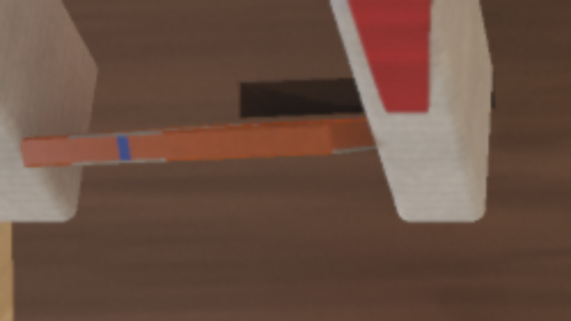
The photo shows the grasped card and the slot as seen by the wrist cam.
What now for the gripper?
Swing the grasped card's rear end 4° right and 19° up in the image, pivoting on its leading end. Shift the grasped card 7.6 mm up in the image. Then push it straight in.

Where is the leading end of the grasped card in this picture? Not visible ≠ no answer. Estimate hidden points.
(331, 131)

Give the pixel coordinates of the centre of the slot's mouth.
(365, 94)

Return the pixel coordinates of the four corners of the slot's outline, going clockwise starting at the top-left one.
(239, 81), (492, 71), (493, 106), (240, 117)

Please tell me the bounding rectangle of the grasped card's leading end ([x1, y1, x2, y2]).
[204, 113, 459, 149]

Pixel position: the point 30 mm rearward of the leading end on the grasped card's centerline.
(186, 144)

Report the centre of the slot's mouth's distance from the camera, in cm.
17.2 cm

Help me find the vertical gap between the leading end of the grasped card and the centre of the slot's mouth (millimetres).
12.5 mm

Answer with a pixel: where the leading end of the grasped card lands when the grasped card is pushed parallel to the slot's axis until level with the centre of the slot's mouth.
(369, 170)

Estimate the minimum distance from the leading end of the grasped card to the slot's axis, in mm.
7.6 mm

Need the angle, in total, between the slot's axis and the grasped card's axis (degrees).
19°
